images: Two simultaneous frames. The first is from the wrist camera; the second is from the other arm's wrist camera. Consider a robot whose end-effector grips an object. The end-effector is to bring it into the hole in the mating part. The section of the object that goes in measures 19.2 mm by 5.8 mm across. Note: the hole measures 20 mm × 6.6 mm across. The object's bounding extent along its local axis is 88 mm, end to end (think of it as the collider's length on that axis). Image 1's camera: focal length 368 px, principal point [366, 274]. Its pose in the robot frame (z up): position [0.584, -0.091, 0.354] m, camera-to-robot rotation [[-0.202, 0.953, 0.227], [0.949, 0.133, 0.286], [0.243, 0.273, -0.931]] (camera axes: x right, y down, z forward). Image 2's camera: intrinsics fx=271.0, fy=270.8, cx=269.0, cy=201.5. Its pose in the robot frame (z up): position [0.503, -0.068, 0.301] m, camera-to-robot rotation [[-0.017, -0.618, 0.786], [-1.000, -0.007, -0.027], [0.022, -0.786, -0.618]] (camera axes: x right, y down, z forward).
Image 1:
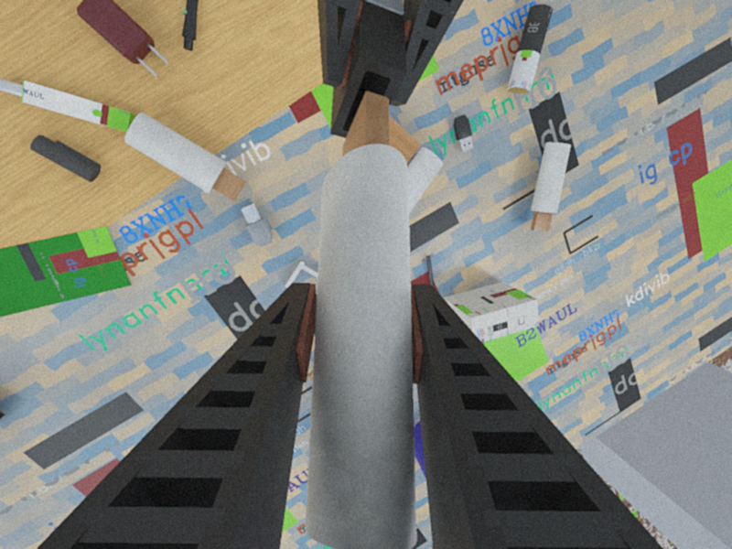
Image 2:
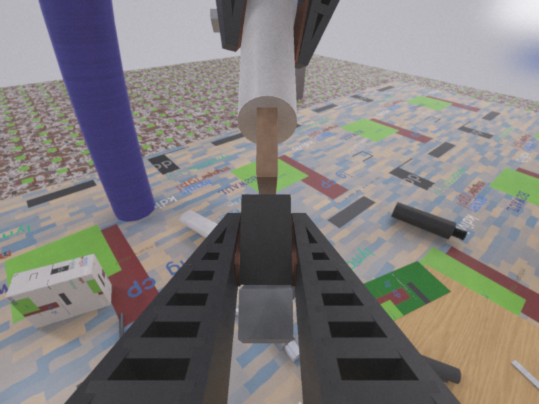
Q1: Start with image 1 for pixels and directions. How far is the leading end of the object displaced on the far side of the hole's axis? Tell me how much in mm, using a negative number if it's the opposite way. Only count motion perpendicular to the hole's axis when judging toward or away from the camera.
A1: -0.1
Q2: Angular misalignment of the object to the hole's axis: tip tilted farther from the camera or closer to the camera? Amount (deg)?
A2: 0°
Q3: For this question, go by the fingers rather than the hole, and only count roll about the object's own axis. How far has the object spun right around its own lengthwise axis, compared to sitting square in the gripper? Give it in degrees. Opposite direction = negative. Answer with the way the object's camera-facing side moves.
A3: 20
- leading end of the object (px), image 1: [364, 122]
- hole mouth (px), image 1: [364, 106]
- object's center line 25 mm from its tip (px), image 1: [362, 204]
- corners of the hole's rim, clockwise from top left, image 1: [366, 70], [391, 78], [363, 135], [341, 129]
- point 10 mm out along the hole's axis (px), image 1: [364, 135]
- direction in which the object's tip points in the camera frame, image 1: [0.01, -0.92, 0.40]
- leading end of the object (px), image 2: [267, 187]
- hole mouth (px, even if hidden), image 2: [266, 205]
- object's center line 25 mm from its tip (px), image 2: [267, 111]
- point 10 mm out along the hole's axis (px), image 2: [266, 173]
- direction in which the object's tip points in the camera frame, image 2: [0.00, 0.97, -0.24]
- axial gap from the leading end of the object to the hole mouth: 5.7 mm
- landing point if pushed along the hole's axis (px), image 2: [267, 205]
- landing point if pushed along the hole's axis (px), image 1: [364, 106]
